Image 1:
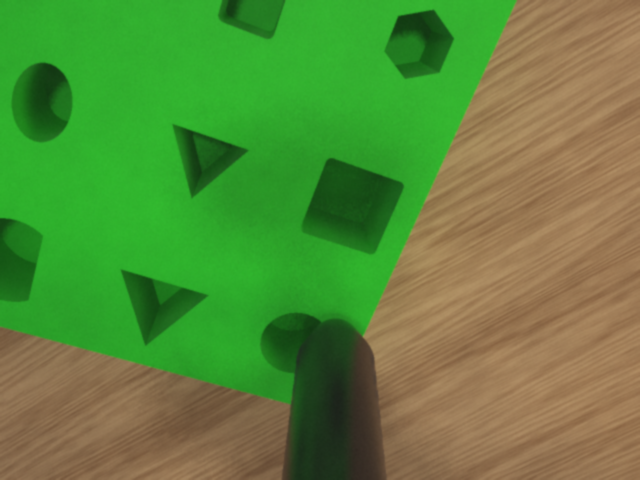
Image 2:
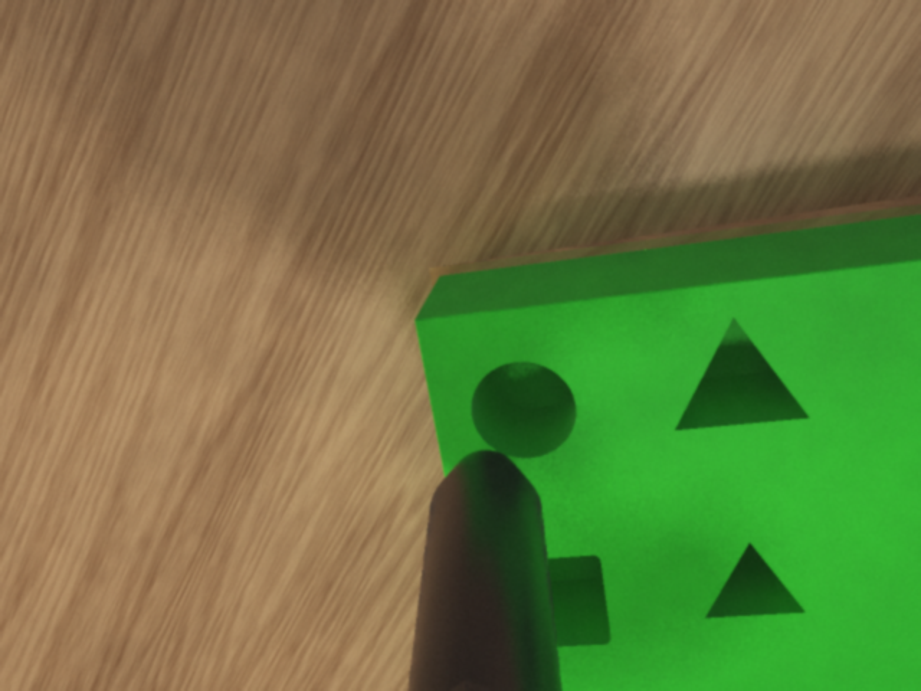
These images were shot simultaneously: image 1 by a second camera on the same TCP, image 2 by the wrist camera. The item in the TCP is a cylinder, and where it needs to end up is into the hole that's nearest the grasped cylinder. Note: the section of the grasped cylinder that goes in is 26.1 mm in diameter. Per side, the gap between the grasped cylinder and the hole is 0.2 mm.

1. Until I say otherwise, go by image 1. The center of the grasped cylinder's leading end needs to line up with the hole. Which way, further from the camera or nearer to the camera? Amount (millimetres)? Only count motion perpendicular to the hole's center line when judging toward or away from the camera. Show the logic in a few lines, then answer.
Image 1: tip at (335, 339), hole at (295, 343)
Image 2: tip at (486, 480), hole at (523, 410)
Let g be the gap along the axis, d the offset away from image 1's camera, and s the offset to the right in image 1
s ≈ 14.7 mm
In image 1 it looks -0.6 mm out along the axis: 0.53 g + 0.85 d - 0.05 s = -0.6
In image 2 it looks 18.4 mm out along the axis: 0.41 g - 0.68 d + 0.61 s = 18.4
Solving: g = 11.4 mm, d = -7.0 mm
So: 7.0 mm further
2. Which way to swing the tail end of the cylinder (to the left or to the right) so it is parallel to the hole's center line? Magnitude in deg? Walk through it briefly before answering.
Tip at (335, 339)
50 mm back along its center line: (334, 427)
If it were straight, that would be at (350, 433)
The difference has a component of 15.3 px to the left
At about 3.55 px/mm, that's 15.3 / 3.55 = 4.3 mm
Its tail end leans asin(4.3 / 50) = 5° that way, so its tip points to the right
So: 5° right
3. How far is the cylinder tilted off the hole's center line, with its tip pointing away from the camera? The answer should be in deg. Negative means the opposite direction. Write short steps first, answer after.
Tip at (335, 339)
50 mm back along its center line: (334, 427)
If it were straight, that would be at (350, 433)
The difference has a component of 8.0 px nearer to the camera
At about 2.85 px/mm, that's 8.0 / 2.85 = 2.8 mm
Its tail end leans asin(2.8 / 50) = 3° that way, so its tip points further from the camera
So: 3
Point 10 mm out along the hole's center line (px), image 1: (296, 358)
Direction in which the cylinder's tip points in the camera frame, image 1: [0.03, -0.34, 0.94]
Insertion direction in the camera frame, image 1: [-0.06, -0.38, 0.92]
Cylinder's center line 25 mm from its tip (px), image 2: (485, 535)
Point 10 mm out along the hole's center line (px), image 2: (520, 427)
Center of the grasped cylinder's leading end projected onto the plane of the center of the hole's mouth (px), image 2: (490, 459)
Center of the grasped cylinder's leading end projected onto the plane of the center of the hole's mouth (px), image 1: (333, 323)
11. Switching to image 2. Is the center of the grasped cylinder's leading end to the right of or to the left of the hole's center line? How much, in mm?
5.8 mm left
